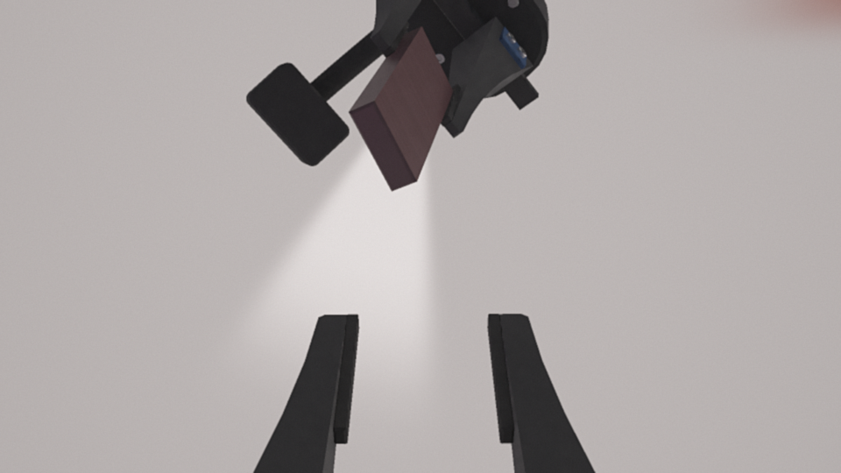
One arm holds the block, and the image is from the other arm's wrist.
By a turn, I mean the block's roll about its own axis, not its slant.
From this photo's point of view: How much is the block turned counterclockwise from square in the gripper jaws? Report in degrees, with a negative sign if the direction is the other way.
-13.0
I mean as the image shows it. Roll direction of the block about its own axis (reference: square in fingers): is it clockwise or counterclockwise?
Clockwise
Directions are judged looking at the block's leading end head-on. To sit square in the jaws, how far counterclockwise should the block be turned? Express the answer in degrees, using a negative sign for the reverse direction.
+13.0
